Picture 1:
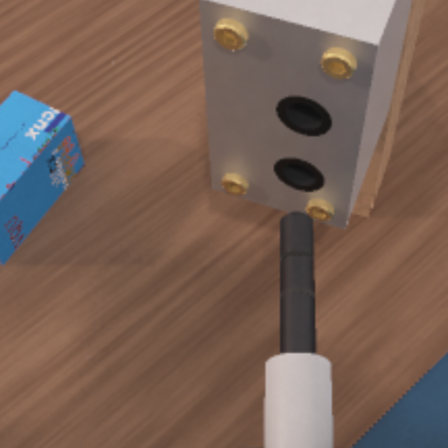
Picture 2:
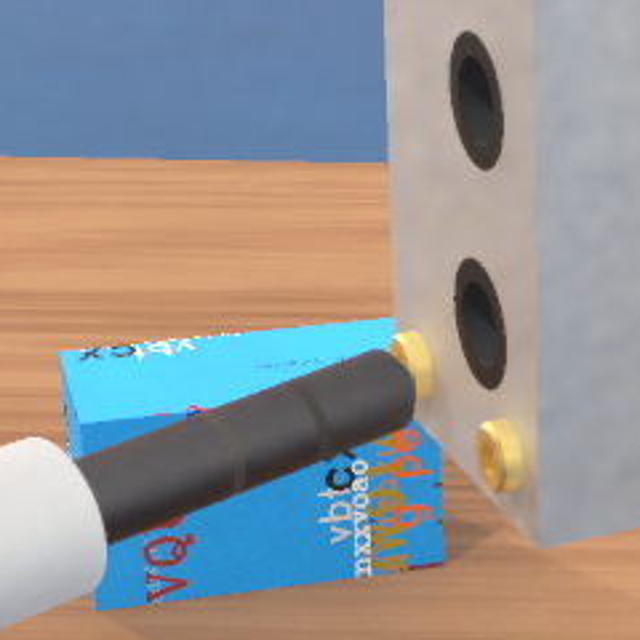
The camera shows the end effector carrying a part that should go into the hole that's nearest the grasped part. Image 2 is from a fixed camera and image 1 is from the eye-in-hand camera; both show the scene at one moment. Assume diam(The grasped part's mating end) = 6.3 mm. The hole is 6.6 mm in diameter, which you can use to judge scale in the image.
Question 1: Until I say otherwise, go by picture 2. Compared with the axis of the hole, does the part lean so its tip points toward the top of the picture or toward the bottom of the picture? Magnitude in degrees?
9° up
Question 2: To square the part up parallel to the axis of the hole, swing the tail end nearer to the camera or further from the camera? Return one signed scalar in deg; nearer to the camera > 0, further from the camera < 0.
-17
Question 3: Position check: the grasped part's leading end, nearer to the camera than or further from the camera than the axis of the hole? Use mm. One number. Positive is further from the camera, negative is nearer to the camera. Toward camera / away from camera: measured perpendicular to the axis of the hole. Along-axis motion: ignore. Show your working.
Picture 2: tip at (396,385), hole at (480,324)
Picture 1: tip at (296,217), hole at (299,174)
Let g be the gap along the axis, d the offset away from picture 2's camera, and s the offset downward in picture 2
s ≈ 3.4 mm
In picture 2 it looks 6.9 mm out along the axis: 0.94 g + 0.35 d = 6.9
In picture 1 it looks 2.7 mm across the axis (right is positive): -0.81 d + 0.59 s = 2.7
Solving: g = 7.7 mm, d = -0.9 mm
Final answer: -0.9
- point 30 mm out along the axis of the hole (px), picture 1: (244,306)
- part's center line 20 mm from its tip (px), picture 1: (297,312)
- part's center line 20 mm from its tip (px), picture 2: (177,469)
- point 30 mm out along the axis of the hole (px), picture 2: (90,392)
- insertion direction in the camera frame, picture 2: [0.88, -0.19, 0.43]
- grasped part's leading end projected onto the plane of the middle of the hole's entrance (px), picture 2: (492,368)
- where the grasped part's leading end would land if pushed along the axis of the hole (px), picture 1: (309,186)
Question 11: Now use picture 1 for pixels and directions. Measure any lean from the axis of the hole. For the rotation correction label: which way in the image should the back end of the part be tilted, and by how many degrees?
Left, 19°
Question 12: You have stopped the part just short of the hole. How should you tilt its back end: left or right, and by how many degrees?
Left, 19°
